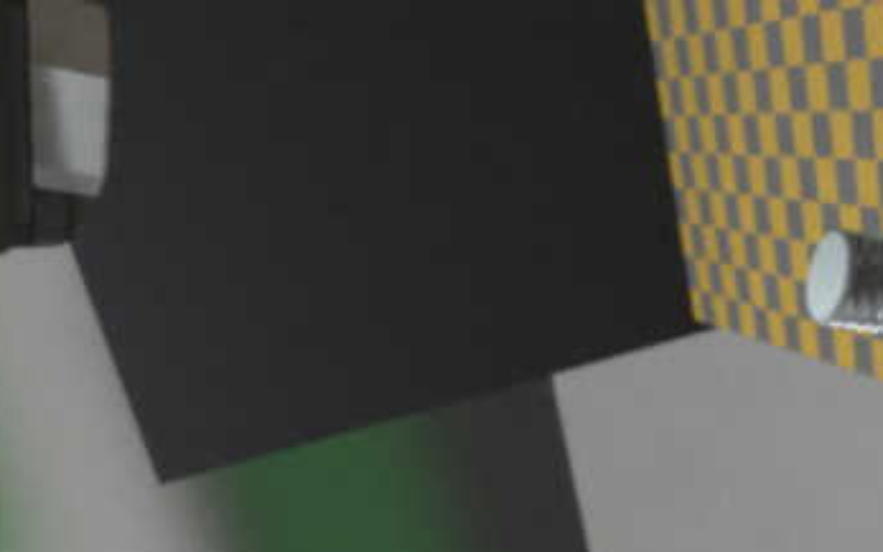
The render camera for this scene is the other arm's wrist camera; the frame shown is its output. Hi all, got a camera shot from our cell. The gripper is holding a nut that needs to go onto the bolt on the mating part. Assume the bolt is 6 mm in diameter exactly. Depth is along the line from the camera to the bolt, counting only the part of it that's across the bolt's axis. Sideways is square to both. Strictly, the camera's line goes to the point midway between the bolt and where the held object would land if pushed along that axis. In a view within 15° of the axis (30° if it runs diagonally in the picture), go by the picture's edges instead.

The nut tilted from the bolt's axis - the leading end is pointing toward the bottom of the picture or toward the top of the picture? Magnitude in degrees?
Down, 1 deg
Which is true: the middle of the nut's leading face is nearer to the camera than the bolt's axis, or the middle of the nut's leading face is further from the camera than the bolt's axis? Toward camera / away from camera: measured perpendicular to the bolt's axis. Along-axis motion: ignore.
Further
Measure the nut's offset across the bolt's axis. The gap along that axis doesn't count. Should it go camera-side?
Yes.
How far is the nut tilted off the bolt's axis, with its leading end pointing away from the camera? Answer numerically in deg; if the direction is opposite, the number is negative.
8
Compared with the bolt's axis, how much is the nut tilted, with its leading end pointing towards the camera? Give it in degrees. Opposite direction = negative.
-8
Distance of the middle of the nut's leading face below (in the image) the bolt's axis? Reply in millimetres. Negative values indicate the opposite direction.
-3.2
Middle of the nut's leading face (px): x=103, y=106
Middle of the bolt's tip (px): x=826, y=276
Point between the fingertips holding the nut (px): x=50, y=125
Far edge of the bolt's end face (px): x=807, y=272
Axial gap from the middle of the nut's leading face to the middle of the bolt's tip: 44.5 mm
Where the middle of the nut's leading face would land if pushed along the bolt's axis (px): x=758, y=214
